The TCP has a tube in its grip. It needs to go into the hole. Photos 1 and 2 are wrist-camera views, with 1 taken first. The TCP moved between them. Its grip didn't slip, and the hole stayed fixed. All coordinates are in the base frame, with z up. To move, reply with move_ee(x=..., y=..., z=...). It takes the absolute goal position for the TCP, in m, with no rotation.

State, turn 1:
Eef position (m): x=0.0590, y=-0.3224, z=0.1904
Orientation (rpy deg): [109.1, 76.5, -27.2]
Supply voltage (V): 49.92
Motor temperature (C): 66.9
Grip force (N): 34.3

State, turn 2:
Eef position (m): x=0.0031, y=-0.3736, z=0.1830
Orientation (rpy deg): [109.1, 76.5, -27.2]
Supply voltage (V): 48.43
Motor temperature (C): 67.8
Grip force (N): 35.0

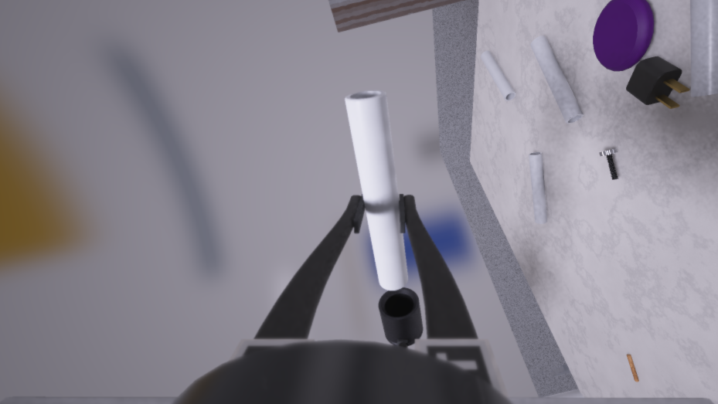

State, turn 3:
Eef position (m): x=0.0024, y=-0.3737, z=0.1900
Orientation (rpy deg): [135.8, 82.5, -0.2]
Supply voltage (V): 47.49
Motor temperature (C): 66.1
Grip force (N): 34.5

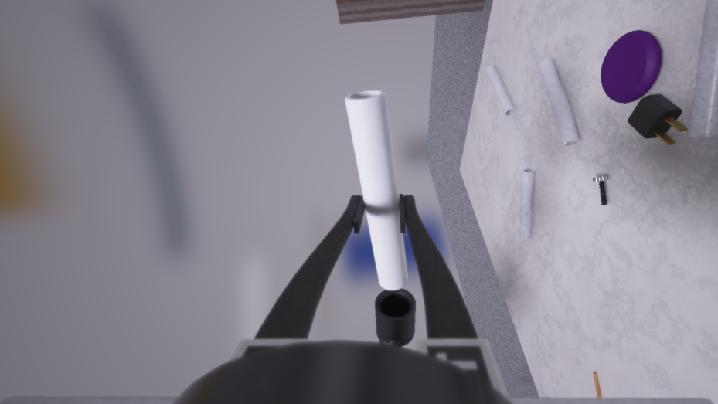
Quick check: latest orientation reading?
[135.8, 82.5, -0.2]
